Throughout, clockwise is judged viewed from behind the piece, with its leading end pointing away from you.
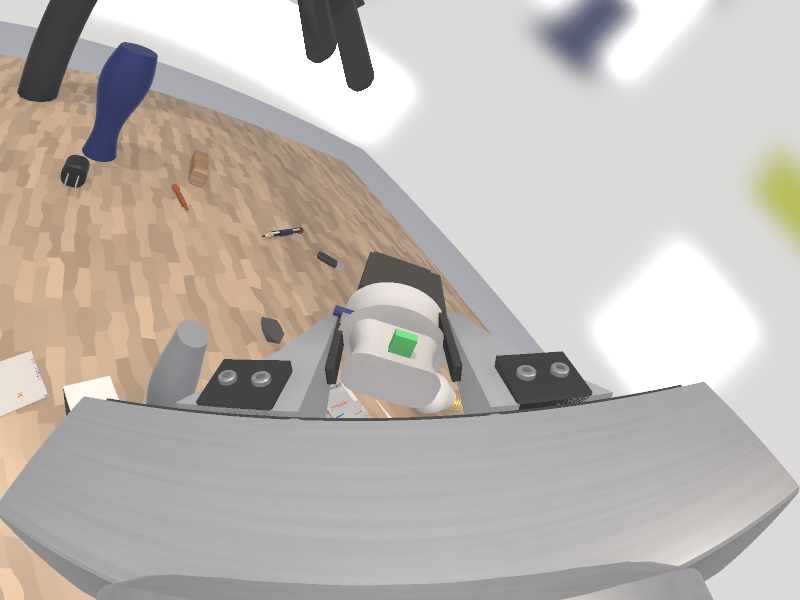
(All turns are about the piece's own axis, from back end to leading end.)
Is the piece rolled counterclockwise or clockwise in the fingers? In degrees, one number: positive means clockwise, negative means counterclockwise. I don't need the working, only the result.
20
